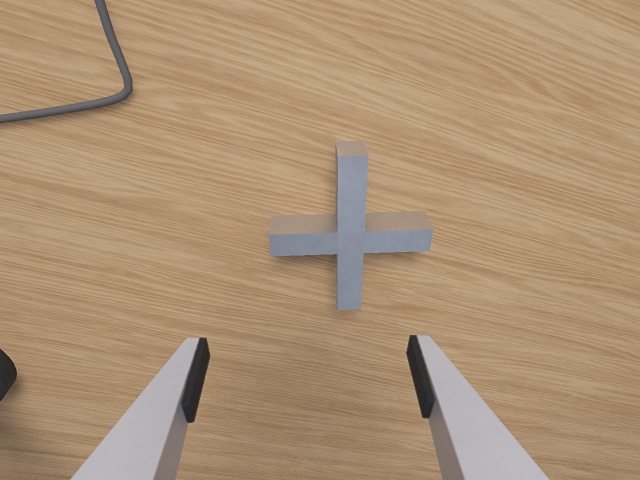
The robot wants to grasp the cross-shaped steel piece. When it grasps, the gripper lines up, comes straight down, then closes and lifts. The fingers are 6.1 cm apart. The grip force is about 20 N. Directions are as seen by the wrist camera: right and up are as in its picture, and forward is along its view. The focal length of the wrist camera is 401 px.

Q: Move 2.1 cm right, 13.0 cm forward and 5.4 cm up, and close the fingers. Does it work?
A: Yes

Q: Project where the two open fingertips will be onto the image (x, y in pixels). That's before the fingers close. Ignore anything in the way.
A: [299, 205] and [395, 205]
